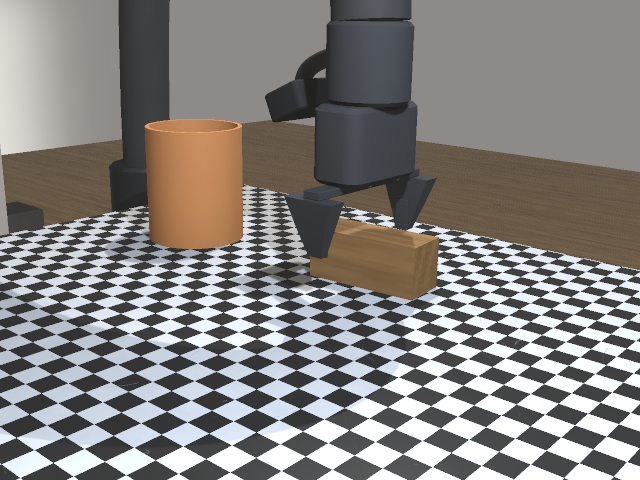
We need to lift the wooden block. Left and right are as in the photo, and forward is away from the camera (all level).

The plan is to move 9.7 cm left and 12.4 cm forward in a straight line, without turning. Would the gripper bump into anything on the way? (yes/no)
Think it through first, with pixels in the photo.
Path of the gripper's tip: (363, 241) to (248, 201)
Height above the table: 3.4 cm to 3.4 cm
After 13.4 cm, the body of the gripper hits the mug at (226, 148).
Answer: yes
